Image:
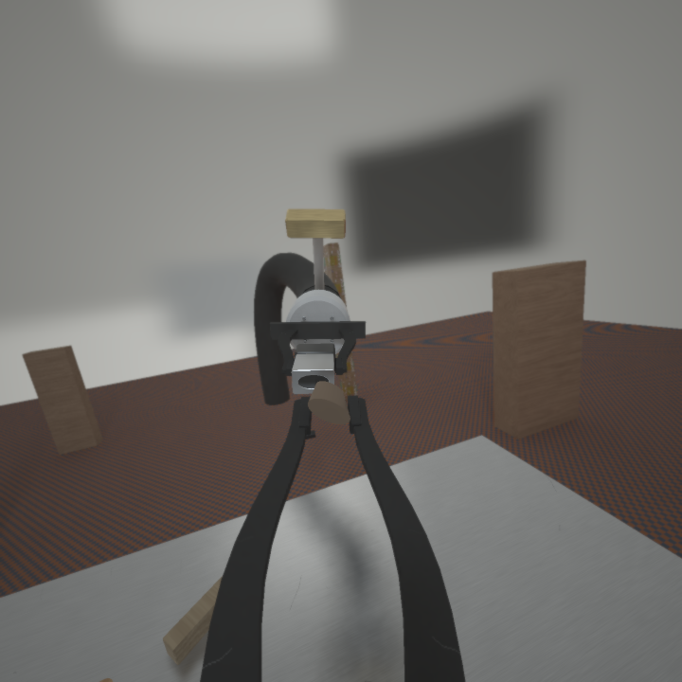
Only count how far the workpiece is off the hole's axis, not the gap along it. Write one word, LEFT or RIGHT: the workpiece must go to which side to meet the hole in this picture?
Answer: LEFT
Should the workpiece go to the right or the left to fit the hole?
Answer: It should go to the left.
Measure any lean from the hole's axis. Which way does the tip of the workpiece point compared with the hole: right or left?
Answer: Right
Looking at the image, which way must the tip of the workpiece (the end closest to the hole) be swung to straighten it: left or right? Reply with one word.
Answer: left
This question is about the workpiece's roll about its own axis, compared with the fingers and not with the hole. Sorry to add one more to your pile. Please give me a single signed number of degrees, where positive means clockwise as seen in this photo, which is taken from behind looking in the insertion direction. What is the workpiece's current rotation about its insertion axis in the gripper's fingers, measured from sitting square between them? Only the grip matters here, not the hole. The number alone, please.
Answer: 25
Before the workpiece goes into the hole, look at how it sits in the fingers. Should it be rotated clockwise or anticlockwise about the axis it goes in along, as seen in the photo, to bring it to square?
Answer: It should be rotated anticlockwise.
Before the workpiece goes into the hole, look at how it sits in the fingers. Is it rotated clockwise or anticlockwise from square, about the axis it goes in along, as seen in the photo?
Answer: It's rotated clockwise from square.
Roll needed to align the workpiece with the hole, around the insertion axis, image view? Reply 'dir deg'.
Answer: ccw 25
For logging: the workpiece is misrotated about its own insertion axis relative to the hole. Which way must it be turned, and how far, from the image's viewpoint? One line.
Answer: counterclockwise 25 degrees
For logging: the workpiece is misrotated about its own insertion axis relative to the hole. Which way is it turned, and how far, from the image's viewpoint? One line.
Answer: clockwise 25 degrees
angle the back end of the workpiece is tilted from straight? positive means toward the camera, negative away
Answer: +21°
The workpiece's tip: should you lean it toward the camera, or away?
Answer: toward
